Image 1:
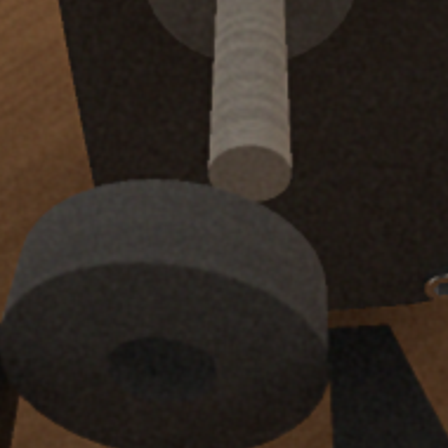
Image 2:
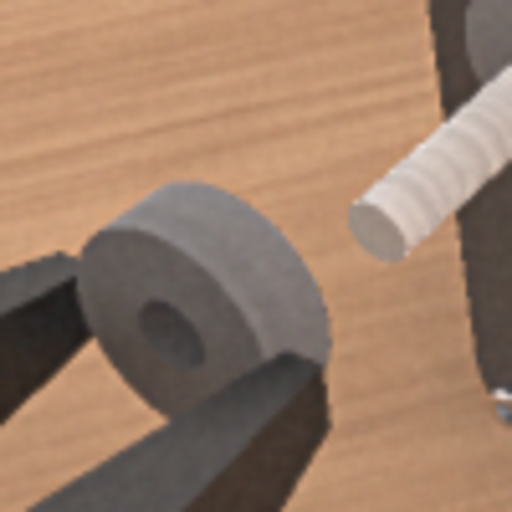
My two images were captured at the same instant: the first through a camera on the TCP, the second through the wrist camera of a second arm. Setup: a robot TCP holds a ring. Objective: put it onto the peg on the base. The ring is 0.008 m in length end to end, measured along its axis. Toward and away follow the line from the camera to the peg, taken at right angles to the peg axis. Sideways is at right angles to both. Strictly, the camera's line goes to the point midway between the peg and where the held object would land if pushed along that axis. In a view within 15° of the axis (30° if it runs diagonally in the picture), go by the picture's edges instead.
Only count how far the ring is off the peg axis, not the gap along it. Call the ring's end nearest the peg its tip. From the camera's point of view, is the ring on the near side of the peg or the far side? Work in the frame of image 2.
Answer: The far side.
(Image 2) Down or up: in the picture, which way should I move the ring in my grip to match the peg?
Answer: down
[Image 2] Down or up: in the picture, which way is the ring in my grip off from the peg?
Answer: up
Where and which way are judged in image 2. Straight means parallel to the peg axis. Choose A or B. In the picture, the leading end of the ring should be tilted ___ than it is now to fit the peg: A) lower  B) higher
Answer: B
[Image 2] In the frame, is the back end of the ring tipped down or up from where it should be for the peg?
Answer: up
